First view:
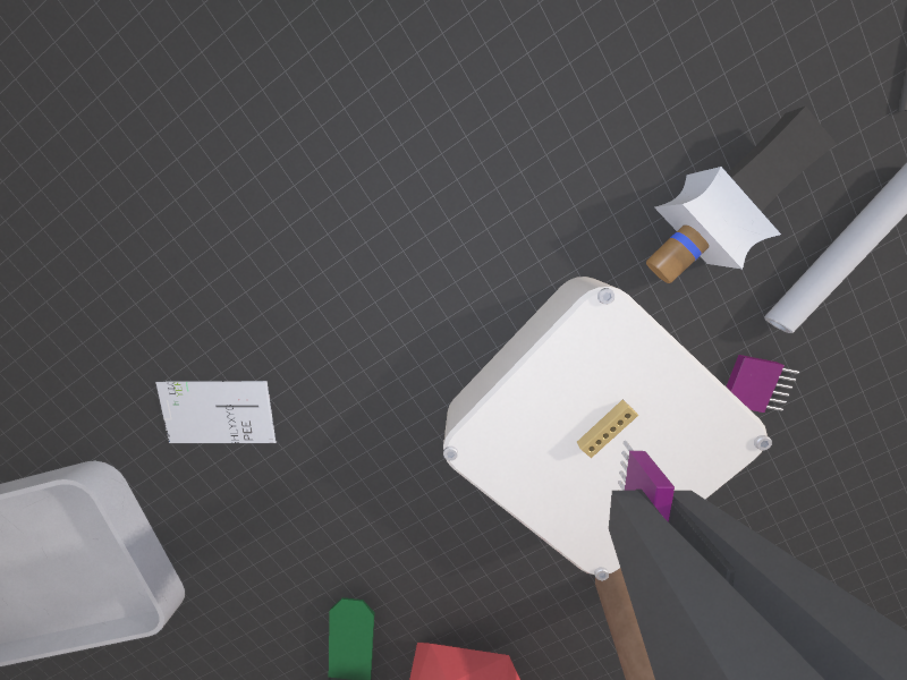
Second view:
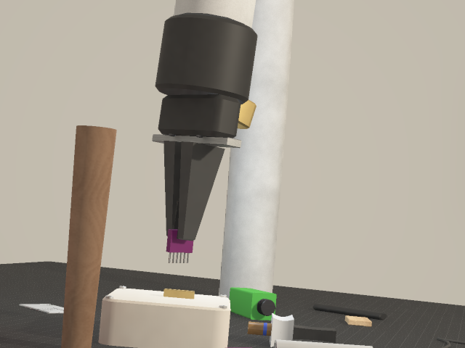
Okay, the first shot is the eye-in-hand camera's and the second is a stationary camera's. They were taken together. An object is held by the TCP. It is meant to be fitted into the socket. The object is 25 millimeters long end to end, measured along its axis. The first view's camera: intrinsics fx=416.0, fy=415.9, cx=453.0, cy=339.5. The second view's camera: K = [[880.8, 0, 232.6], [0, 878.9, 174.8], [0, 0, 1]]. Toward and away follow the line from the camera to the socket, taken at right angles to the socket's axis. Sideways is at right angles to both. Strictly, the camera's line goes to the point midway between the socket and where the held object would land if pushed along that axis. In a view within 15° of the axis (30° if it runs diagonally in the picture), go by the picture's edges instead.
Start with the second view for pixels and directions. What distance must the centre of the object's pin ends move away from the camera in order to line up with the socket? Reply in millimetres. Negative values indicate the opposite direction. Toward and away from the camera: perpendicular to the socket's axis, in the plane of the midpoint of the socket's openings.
-1.2
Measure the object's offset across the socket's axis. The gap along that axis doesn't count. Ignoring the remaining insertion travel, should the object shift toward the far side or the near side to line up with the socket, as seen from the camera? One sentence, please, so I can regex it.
It should shift toward the near side.
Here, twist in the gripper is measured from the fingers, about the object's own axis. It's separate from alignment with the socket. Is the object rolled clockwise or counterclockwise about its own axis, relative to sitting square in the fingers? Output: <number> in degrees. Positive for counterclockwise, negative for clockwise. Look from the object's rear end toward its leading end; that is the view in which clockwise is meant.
+0.1
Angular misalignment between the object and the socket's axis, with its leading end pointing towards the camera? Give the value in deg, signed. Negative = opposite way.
-2.0
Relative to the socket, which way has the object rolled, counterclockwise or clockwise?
counterclockwise
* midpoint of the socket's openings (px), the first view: [609, 433]
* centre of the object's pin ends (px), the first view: [621, 467]
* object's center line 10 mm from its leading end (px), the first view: [634, 487]
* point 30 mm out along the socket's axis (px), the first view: [643, 482]
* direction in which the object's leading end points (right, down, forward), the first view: [0.01, -0.28, 0.96]
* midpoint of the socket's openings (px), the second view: [179, 290]
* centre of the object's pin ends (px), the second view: [178, 263]
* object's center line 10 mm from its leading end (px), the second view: [179, 250]
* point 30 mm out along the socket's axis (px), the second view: [182, 250]
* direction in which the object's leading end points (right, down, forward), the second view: [-0.09, 1.00, -0.01]
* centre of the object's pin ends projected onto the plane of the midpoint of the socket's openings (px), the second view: [176, 289]
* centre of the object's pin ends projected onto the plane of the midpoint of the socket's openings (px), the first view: [601, 436]
